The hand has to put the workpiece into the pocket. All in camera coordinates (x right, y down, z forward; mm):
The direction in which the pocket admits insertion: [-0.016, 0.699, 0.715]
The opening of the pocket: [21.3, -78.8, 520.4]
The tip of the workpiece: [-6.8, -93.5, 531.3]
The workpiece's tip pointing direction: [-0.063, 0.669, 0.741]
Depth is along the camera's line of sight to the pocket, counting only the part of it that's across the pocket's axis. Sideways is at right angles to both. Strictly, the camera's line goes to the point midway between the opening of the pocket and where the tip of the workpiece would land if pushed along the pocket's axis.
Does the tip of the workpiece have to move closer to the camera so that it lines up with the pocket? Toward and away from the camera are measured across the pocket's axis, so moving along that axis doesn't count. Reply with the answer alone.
Yes
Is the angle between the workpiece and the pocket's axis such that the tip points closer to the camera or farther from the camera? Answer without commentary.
Farther
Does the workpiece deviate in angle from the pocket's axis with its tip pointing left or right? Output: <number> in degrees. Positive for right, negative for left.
-2.7
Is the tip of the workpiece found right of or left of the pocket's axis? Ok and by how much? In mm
29 mm left
